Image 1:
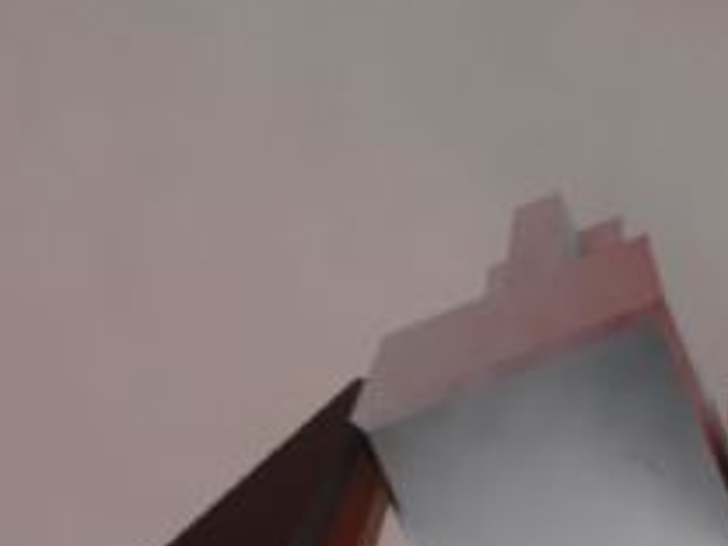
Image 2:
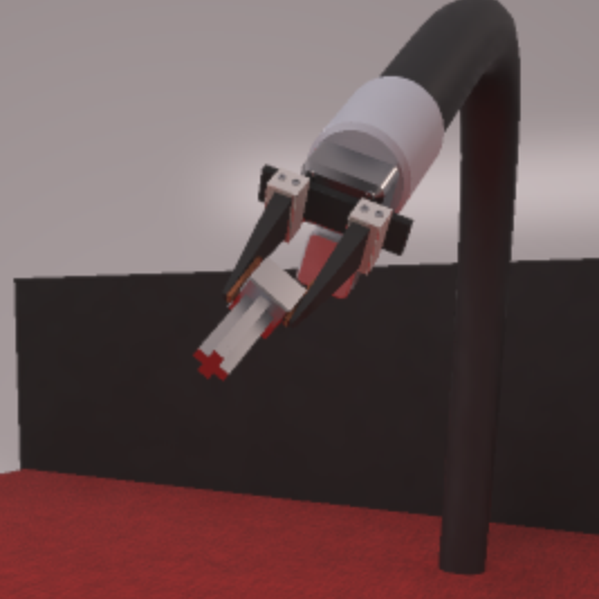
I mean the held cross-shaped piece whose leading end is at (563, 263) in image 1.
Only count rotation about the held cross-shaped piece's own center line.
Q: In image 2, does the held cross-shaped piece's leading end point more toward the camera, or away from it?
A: Toward

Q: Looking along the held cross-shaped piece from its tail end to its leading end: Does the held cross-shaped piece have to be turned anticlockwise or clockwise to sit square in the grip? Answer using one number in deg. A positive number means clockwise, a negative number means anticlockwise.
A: 23

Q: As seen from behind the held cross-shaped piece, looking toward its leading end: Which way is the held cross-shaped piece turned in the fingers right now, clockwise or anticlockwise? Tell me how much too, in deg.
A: Anticlockwise, 23°
